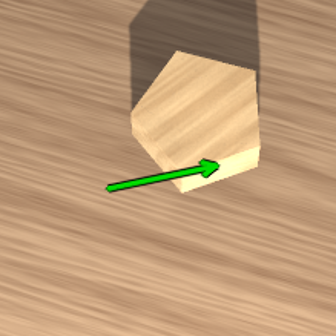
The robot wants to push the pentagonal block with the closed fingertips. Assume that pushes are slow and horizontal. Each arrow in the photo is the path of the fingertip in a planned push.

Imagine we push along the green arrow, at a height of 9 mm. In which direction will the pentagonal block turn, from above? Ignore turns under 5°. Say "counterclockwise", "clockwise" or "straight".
counterclockwise
